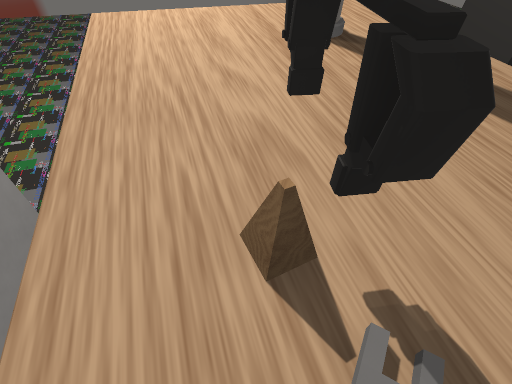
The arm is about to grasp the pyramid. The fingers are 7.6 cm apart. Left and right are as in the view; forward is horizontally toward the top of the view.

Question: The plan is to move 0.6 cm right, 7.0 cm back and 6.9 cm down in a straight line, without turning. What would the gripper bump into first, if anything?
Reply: The pyramid
